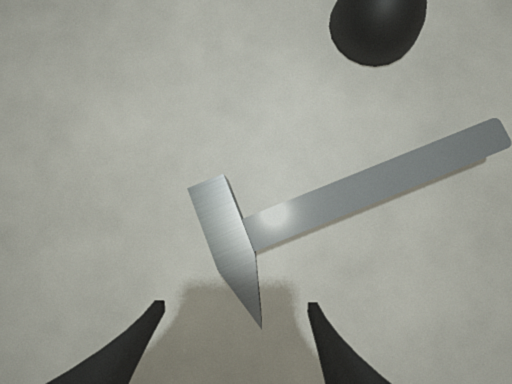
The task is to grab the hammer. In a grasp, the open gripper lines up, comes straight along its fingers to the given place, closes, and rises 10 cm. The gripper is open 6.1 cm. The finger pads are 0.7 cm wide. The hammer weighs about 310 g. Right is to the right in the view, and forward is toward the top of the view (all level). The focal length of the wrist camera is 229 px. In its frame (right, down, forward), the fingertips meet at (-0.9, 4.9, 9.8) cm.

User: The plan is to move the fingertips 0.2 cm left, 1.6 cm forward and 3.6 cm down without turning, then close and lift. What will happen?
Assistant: It's held firmly, and lifts cleanly.

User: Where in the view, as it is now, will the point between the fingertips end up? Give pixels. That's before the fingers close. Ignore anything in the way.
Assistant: (238, 253)

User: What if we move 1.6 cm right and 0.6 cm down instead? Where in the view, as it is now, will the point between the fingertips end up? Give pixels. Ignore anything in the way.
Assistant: (273, 301)

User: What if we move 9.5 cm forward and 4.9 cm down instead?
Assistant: (244, 133)
